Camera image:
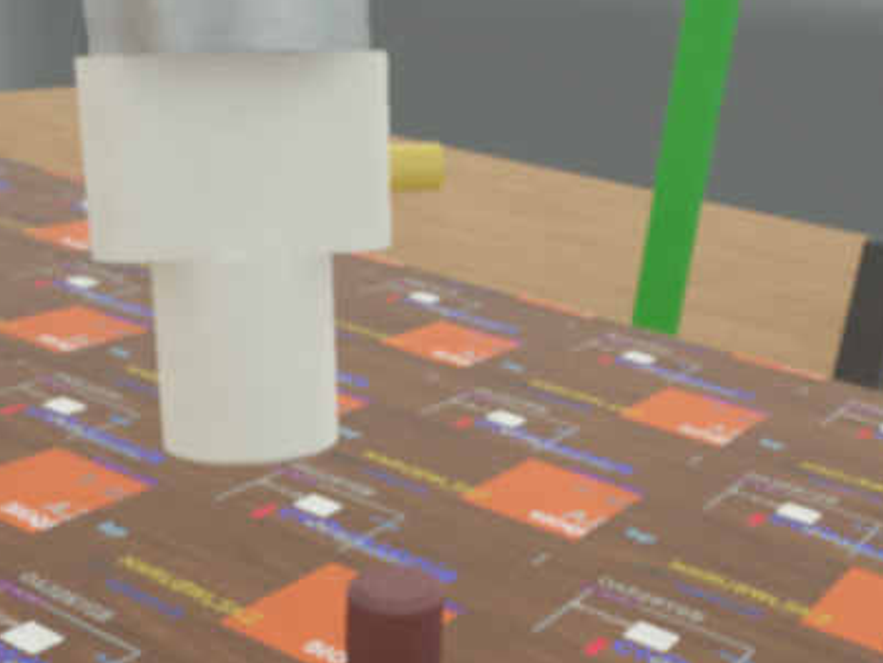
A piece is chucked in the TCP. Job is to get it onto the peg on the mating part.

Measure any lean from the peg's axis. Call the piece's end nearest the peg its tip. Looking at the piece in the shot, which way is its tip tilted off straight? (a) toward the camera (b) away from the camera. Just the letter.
a
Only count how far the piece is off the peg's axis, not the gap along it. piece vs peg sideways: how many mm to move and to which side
11 mm, right
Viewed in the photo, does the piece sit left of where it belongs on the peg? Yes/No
Yes
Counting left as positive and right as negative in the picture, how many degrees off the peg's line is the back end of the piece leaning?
3°
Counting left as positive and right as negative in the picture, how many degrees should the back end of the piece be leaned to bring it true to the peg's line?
-3°
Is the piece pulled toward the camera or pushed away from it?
pushed
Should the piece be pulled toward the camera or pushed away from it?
pulled
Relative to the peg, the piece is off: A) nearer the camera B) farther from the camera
B
